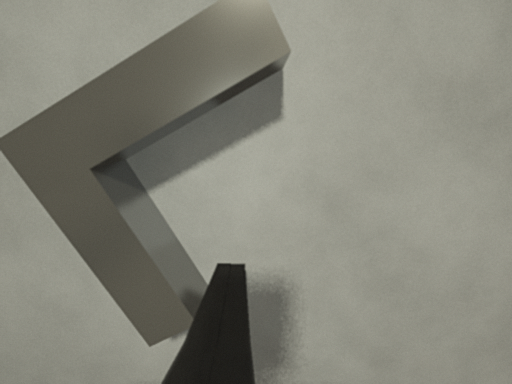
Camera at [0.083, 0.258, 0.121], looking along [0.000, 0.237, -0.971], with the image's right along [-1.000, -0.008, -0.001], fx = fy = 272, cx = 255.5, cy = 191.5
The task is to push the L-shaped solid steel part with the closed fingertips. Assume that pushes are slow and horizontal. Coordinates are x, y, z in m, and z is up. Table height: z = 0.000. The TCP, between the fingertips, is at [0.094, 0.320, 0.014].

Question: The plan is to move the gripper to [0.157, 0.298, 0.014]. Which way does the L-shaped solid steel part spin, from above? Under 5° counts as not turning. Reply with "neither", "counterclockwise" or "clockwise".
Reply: clockwise
